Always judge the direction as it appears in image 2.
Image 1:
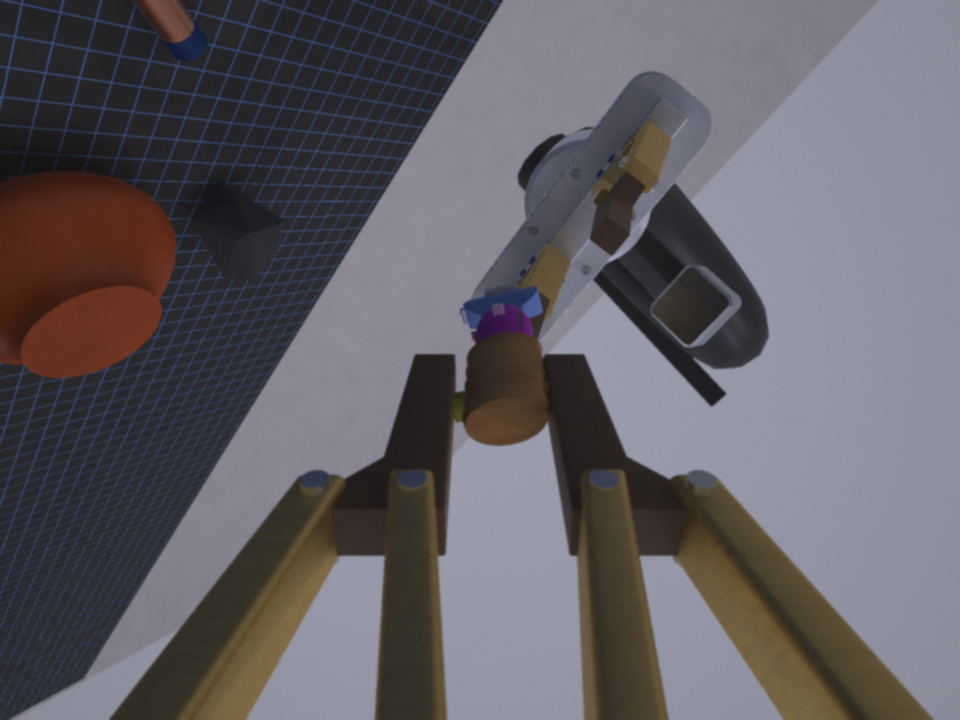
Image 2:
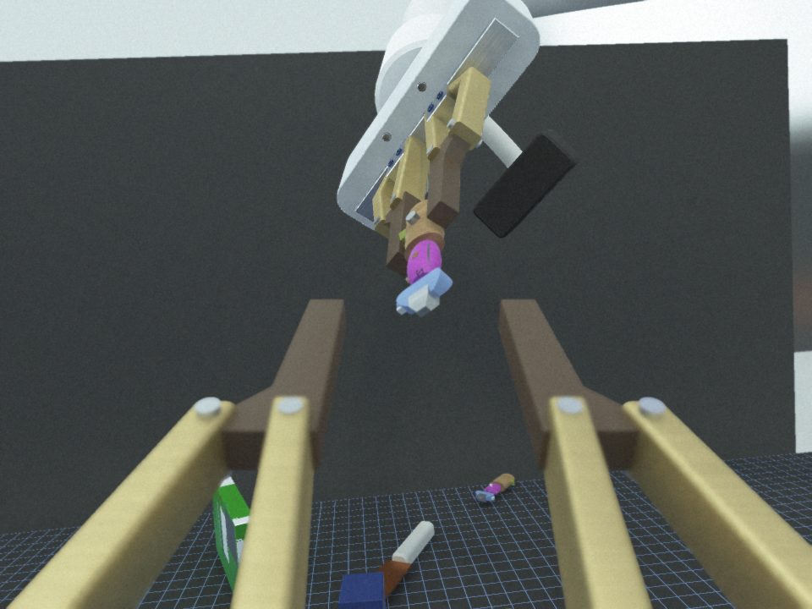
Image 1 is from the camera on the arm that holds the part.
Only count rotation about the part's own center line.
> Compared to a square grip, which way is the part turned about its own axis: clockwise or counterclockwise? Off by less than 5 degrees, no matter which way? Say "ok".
Clockwise

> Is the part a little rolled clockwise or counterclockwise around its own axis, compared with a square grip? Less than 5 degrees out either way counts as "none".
Clockwise
